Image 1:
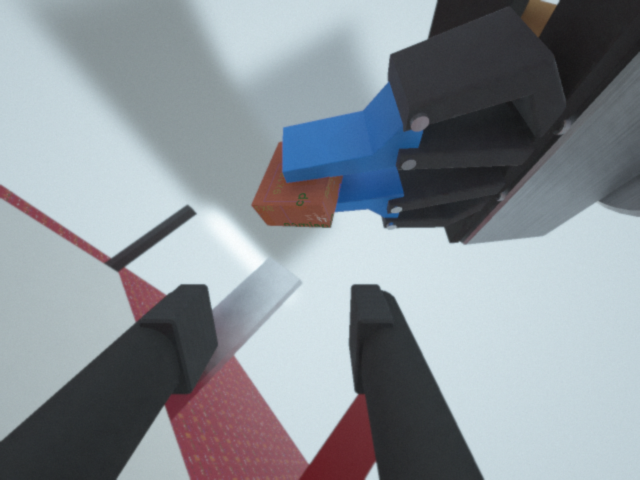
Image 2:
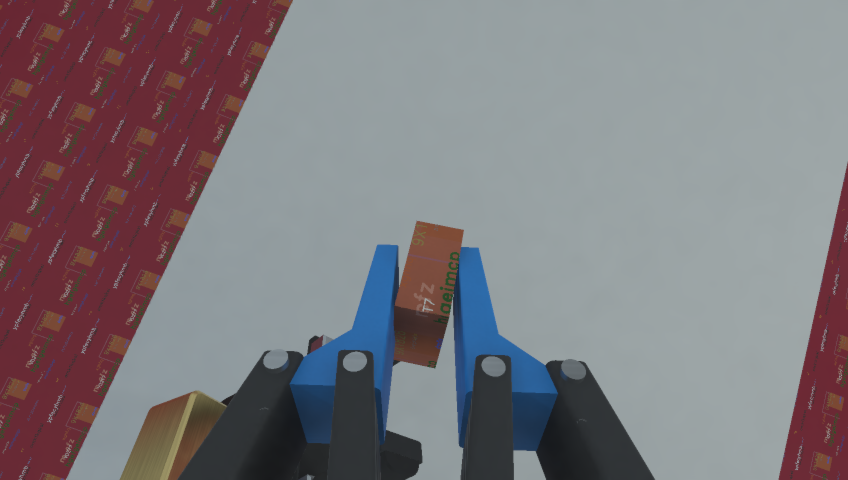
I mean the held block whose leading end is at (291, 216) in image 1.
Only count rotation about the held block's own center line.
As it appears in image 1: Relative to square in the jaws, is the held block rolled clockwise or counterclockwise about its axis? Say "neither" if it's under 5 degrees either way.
counterclockwise

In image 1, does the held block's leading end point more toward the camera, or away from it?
toward

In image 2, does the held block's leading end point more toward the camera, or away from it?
away

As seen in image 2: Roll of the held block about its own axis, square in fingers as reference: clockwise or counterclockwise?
clockwise

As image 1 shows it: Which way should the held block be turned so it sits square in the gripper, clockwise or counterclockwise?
clockwise
